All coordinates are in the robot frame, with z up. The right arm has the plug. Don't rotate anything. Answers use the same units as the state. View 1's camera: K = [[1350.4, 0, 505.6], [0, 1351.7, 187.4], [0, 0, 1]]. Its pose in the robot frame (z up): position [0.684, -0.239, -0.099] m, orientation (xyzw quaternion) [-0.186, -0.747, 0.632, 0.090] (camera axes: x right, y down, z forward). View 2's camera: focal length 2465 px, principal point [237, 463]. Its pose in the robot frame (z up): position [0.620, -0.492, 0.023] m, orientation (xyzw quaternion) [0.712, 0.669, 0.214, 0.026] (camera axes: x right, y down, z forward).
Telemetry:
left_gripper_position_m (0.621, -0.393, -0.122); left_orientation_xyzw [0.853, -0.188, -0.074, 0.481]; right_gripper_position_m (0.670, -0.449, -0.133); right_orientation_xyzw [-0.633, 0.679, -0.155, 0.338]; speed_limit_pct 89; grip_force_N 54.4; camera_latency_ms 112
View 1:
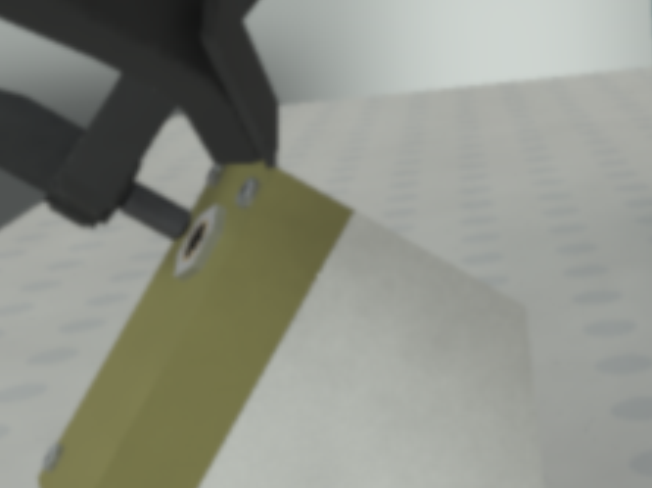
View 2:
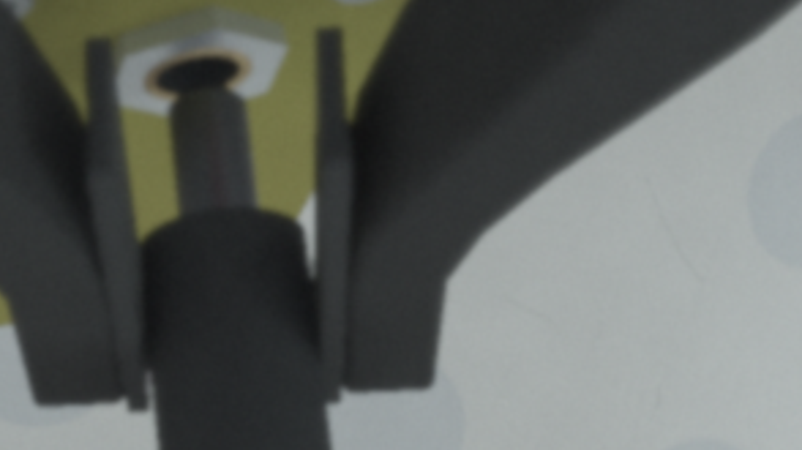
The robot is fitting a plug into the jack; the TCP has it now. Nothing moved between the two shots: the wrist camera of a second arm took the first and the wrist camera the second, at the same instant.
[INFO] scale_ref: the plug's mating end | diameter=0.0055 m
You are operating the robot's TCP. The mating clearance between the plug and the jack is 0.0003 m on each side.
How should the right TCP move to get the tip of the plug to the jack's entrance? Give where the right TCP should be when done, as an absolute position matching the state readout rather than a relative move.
(0.669, -0.449, -0.135)
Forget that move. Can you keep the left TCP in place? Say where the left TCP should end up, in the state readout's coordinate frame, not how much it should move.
(0.621, -0.393, -0.122)
